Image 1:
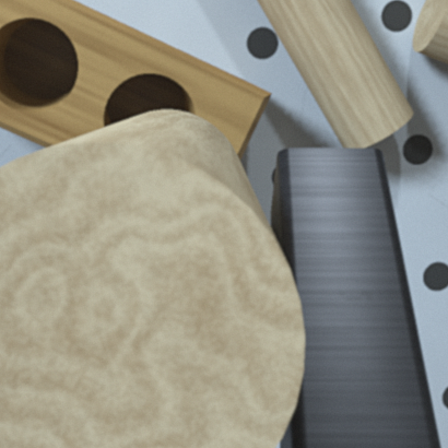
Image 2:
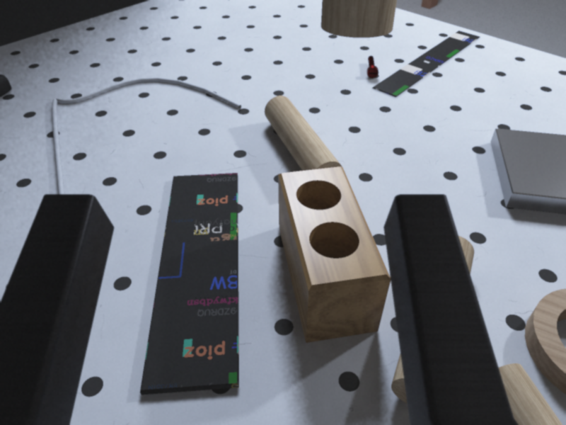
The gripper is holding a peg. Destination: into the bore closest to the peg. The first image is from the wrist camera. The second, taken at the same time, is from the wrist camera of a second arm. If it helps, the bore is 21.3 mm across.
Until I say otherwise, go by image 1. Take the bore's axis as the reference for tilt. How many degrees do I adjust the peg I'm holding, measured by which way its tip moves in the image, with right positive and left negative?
-5°
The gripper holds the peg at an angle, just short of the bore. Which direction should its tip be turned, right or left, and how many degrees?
Left, 5 degrees
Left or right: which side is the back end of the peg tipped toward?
Left
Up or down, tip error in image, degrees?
Down 4°
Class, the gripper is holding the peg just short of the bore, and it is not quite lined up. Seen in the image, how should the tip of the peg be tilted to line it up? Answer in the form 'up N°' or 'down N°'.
up 4°
